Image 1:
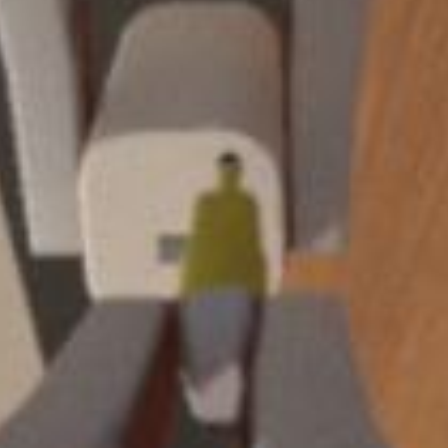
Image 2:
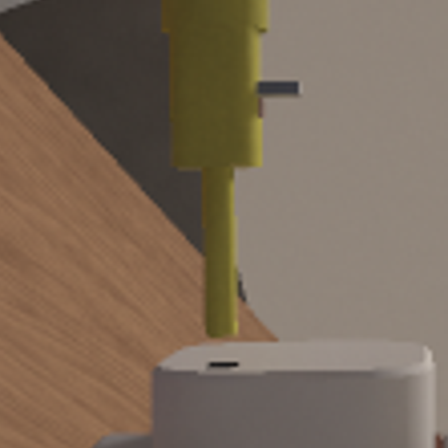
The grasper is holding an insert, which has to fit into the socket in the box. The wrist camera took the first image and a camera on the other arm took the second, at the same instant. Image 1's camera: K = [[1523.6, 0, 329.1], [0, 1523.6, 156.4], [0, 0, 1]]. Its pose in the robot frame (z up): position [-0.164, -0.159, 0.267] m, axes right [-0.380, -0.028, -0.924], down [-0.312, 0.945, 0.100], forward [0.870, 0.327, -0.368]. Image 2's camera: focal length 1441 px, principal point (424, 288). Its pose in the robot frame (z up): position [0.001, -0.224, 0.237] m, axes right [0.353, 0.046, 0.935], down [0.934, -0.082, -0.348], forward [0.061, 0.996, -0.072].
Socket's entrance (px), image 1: (230, 169)
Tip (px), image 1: (229, 176)
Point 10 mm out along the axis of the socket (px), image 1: (228, 198)
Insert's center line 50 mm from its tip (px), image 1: (218, 366)
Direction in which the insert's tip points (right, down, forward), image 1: [-0.04, -0.35, 0.94]
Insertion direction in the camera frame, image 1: [-0.04, -0.35, 0.94]
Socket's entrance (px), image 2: (221, 365)
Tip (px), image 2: (221, 335)
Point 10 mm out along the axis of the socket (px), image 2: (219, 255)
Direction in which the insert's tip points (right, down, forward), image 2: [0.01, 1.00, 0.06]
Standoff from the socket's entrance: 2.8 mm
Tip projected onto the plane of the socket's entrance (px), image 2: (221, 365)
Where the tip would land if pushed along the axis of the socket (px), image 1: (230, 169)
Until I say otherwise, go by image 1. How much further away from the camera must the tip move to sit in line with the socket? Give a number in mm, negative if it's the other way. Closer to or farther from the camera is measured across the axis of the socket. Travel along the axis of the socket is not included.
0.0
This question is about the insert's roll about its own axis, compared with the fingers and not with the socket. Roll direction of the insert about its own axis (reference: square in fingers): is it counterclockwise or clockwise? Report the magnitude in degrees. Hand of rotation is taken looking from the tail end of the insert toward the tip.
Unclear from this view: somewhere between 13.0° clockwise and 19.0° counterclockwise. A closer look or another angle would help.
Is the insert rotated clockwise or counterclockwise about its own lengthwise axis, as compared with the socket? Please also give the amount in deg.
Unclear from this view: probably between 20.0° clockwise and 11.0° counterclockwise. I'd look again from closer, or from another side.
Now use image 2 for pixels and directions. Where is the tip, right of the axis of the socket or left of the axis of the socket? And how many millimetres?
0.0 mm
